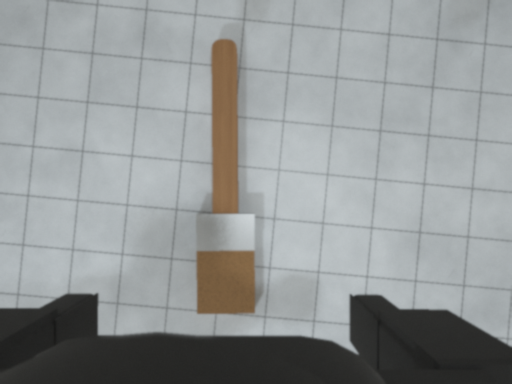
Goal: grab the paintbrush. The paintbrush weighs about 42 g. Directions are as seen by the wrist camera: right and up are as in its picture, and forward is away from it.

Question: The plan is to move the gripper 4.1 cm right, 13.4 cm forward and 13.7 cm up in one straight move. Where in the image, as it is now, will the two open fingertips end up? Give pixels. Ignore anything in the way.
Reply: (226, 77) and (360, 79)

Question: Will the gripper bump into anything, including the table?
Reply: Yes.
